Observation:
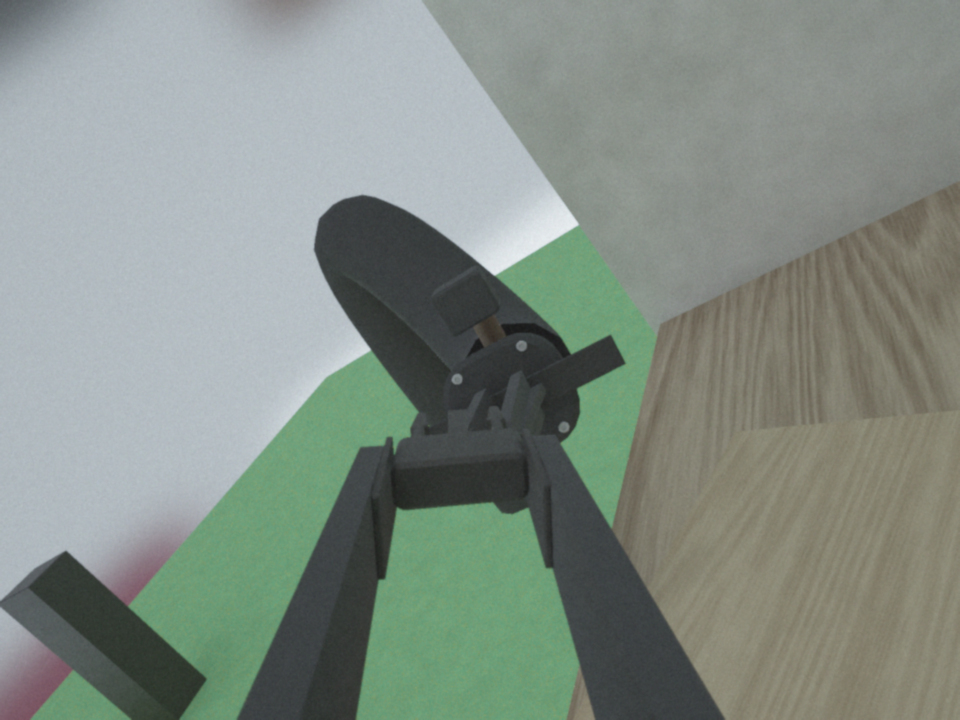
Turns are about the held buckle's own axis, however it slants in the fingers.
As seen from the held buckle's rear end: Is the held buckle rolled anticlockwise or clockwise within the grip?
Anticlockwise
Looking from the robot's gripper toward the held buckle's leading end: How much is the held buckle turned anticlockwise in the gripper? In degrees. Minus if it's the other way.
2
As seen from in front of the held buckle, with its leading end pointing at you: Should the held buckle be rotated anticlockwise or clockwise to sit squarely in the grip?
Anticlockwise
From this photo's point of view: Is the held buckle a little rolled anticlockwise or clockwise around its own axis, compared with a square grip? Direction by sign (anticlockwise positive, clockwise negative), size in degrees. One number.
2
